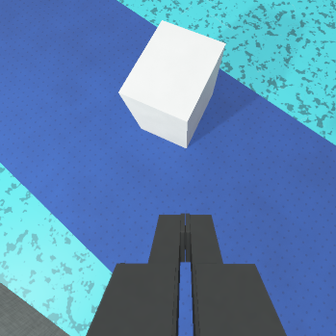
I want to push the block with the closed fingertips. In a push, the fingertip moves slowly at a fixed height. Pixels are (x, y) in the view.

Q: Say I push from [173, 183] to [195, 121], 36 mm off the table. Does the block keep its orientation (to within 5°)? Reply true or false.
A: false

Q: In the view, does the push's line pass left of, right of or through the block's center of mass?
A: Right of it

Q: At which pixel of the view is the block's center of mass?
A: [175, 93]

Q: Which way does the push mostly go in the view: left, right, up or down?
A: up
